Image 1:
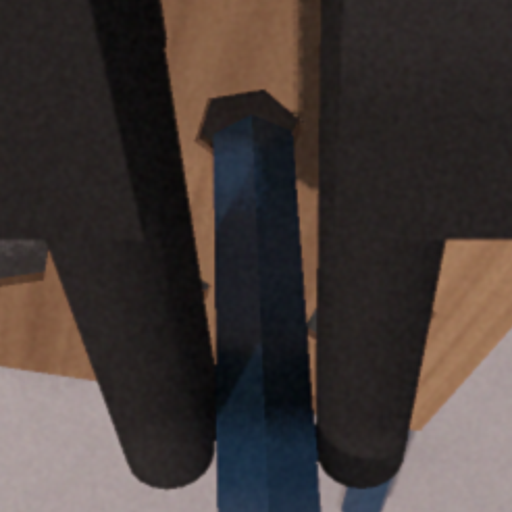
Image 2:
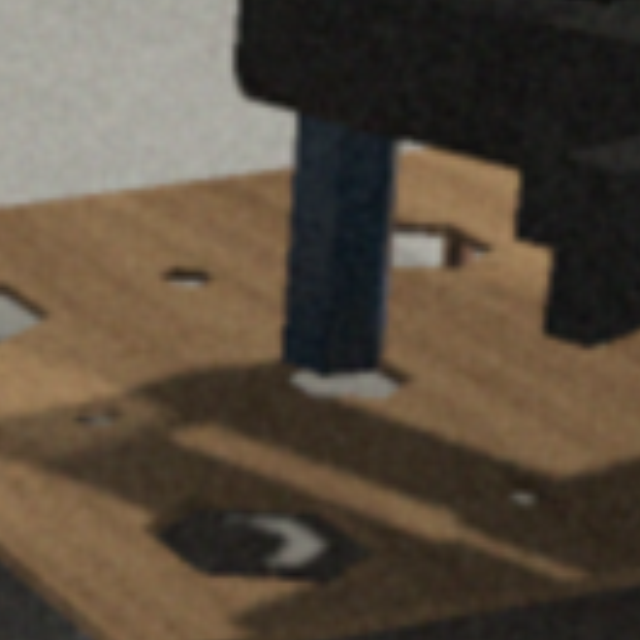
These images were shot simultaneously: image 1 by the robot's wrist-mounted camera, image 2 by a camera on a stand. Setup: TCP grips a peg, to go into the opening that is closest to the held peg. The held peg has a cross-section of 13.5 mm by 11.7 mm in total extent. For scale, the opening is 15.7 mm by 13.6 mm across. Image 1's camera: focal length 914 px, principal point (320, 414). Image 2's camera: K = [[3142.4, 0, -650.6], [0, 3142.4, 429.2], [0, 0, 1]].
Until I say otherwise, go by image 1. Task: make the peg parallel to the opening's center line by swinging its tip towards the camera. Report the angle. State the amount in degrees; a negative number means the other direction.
1

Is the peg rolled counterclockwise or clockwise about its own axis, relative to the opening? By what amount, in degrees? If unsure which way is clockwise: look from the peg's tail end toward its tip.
Counterclockwise, 19°

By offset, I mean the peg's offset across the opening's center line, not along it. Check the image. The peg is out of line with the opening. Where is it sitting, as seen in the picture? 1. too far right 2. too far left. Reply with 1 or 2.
1

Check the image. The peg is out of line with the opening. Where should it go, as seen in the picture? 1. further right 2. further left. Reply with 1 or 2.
2

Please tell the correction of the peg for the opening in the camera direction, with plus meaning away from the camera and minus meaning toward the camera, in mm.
-1.7 mm

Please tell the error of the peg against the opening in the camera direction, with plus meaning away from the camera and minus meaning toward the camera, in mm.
+1.7 mm

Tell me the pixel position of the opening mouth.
(249, 132)

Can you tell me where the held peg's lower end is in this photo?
(254, 150)

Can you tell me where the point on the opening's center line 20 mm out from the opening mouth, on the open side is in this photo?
(248, 233)

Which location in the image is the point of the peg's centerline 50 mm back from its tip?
(266, 438)

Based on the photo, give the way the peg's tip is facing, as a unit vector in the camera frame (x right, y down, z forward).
[-0.07, -0.85, 0.52]

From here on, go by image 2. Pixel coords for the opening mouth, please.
(345, 374)

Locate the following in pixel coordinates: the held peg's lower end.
(332, 357)

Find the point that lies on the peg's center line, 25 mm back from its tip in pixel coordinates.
(345, 169)

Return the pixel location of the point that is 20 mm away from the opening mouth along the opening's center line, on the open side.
(359, 223)

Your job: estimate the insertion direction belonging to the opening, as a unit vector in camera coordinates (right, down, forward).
[0.04, 0.92, 0.38]

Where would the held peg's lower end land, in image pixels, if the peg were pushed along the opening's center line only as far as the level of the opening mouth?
(331, 371)

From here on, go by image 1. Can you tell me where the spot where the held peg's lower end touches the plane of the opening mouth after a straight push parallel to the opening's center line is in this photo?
(254, 141)

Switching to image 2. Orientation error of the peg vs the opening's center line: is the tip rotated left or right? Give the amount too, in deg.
Right, 1°

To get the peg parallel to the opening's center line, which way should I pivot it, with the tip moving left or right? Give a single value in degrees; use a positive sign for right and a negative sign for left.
-1
